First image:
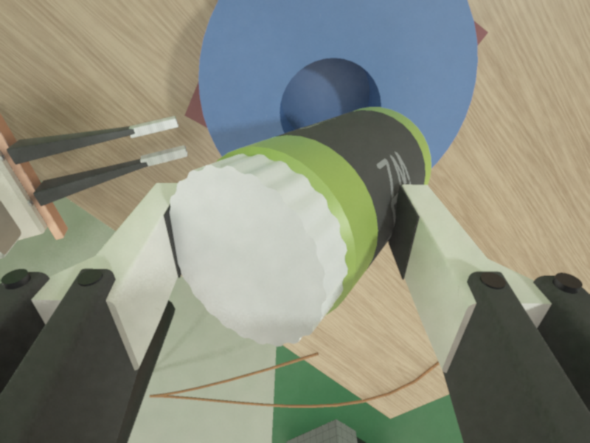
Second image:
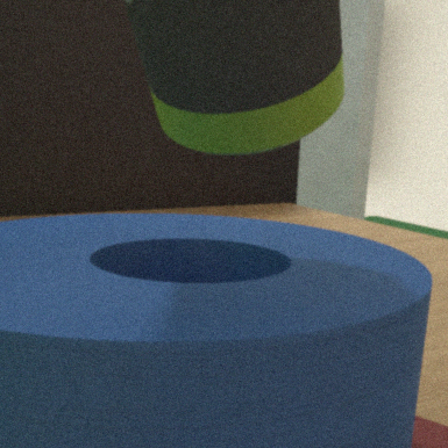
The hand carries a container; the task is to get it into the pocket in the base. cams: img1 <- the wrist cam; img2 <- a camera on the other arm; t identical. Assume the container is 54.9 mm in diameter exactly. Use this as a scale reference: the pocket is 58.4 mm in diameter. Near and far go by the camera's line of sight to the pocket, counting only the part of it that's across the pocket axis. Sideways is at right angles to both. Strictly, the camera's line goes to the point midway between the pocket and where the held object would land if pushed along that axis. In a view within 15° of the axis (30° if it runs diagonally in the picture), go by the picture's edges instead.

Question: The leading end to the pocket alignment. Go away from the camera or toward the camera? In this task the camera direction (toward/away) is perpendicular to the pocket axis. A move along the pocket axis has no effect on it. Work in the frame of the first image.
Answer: Toward
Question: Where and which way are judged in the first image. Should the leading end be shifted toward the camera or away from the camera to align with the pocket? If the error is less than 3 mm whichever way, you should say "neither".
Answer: Toward
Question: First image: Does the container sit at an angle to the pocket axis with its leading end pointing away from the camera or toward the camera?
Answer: Away
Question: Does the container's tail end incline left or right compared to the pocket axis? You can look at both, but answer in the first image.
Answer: Left
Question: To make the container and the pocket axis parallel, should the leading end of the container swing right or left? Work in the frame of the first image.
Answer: Left
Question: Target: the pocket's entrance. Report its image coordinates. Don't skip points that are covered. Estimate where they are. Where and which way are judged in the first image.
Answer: (330, 113)
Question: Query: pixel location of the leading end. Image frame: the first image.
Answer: (373, 164)
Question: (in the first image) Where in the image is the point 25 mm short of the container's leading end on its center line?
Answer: (353, 178)
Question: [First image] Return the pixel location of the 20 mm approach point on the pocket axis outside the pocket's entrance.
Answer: (333, 124)
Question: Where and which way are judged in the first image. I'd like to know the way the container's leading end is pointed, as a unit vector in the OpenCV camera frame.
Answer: [0.53, -0.38, 0.76]
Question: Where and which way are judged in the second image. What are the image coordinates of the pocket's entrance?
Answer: (192, 257)
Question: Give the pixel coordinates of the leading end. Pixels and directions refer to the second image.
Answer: (251, 104)
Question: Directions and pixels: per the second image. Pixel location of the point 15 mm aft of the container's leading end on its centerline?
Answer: (243, 56)
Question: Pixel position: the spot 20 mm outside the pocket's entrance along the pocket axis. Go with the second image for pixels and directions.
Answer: (193, 188)
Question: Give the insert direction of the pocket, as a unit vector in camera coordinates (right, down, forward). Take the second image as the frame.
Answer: [-0.04, 0.95, 0.30]
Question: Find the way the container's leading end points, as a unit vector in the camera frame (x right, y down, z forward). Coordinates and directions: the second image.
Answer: [0.16, 0.67, 0.73]
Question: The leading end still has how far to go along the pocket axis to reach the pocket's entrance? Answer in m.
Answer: 0.0434 m
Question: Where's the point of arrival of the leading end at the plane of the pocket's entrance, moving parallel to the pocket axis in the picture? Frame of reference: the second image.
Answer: (245, 248)
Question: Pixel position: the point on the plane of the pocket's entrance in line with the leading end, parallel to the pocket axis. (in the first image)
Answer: (359, 135)
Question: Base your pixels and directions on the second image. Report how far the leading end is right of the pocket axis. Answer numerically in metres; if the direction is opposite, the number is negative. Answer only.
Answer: 0.0162
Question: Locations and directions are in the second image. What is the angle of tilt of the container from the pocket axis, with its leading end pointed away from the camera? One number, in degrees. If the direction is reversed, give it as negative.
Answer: 30
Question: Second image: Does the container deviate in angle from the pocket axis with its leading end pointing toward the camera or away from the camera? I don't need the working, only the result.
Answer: Away
